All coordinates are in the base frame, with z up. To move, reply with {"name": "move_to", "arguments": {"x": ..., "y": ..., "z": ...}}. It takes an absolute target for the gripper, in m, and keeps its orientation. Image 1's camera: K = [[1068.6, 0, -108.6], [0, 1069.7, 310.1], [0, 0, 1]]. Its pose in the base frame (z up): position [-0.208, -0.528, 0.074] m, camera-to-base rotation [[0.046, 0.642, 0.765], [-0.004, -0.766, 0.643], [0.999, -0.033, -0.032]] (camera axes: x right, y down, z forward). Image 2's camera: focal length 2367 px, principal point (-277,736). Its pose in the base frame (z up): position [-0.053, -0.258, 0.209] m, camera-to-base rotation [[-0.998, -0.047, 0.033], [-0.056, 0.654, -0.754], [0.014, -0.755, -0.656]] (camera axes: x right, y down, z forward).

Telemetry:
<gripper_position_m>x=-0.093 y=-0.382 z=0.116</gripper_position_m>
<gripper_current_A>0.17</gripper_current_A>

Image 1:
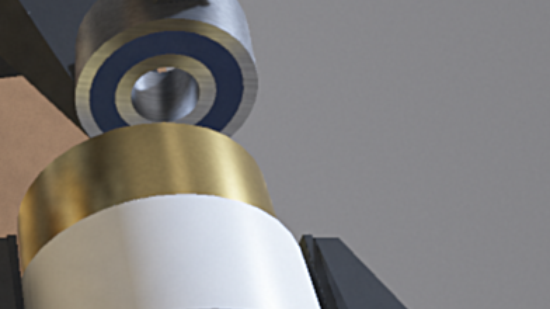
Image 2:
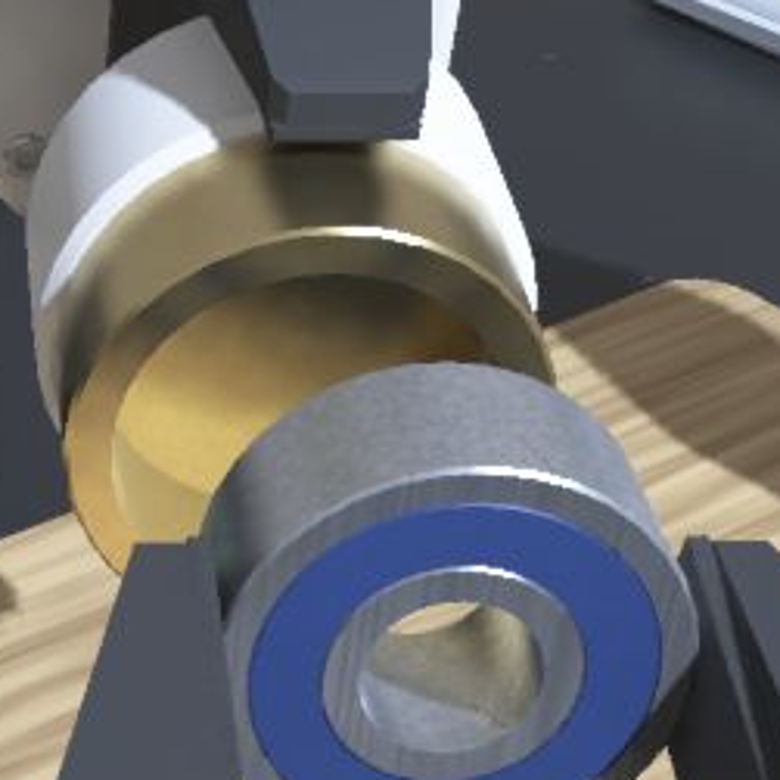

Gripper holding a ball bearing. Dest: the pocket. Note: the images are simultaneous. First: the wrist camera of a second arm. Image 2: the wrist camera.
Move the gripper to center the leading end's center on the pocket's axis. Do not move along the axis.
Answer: {"name": "move_to", "arguments": {"x": -0.090, "y": -0.382, "z": 0.108}}

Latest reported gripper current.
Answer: 0.17 A
